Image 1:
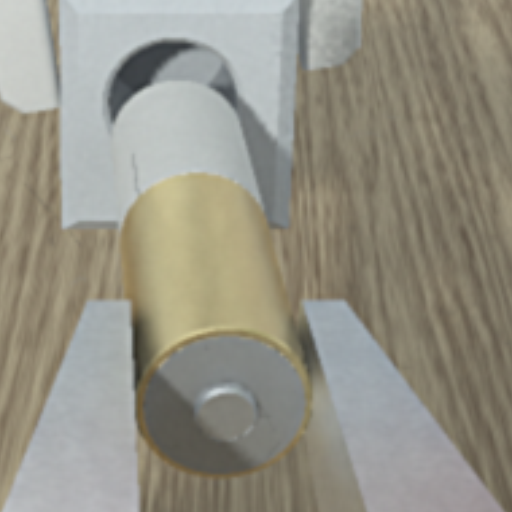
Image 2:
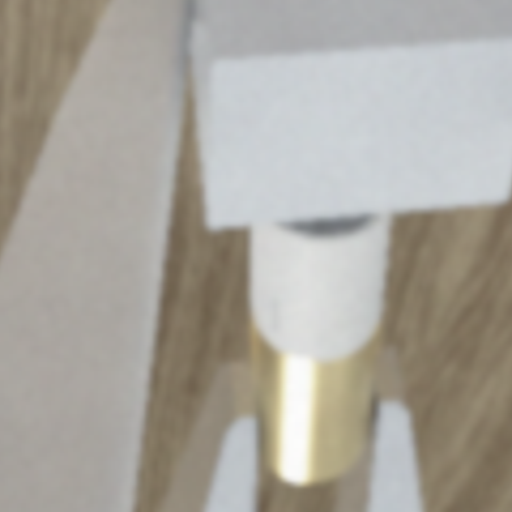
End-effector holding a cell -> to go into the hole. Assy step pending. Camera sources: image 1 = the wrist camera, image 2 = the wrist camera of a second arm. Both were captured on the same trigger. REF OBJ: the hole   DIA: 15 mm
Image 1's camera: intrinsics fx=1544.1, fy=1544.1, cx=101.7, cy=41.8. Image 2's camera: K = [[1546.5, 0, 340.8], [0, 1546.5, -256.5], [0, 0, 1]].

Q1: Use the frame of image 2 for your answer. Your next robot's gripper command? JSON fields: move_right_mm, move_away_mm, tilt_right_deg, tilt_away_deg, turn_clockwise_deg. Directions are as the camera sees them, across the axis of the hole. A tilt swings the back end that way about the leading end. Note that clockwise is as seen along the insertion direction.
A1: {"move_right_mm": 0.1, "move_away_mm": 0.0, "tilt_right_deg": -2, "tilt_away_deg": -2, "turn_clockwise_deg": 0}

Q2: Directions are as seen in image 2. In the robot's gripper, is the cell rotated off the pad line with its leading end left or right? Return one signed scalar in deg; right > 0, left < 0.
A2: -2
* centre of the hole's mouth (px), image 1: [173, 104]
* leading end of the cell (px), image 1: [176, 139]
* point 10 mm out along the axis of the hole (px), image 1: [177, 139]
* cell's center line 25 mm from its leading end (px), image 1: [196, 251]
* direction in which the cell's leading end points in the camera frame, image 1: [-0.03, -0.36, 0.93]
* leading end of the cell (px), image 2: [323, 177]
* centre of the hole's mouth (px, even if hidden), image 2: [330, 113]
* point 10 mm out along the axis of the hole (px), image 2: [324, 177]
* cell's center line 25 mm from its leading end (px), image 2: [316, 312]
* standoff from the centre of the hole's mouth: 10.0 mm
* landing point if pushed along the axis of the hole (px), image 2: [329, 113]
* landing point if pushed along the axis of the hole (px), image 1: [172, 104]
